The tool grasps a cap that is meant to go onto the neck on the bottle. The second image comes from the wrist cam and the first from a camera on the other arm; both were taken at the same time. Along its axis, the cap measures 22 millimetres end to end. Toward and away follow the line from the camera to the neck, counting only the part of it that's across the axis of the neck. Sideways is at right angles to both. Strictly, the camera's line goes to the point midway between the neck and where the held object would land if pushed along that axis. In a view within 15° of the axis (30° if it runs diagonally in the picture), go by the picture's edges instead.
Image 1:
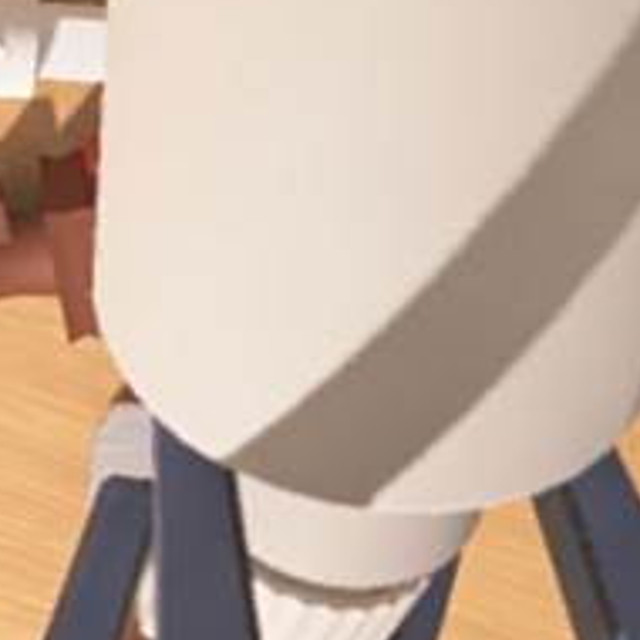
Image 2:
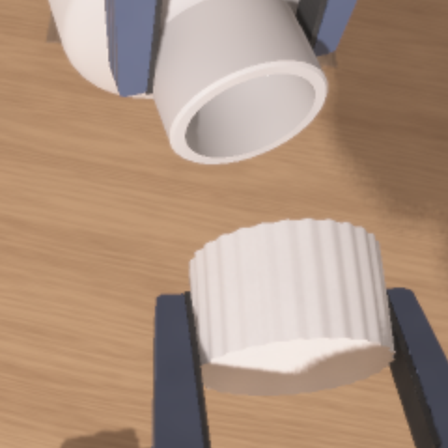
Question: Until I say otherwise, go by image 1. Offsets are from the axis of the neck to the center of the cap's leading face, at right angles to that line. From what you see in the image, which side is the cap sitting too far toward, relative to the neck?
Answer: The left
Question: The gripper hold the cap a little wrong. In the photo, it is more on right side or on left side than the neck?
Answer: Left side
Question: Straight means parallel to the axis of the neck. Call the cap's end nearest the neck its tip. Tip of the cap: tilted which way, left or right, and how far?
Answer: 15° to the right
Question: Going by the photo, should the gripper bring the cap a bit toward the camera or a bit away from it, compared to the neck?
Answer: A bit toward the camera, 18 mm.
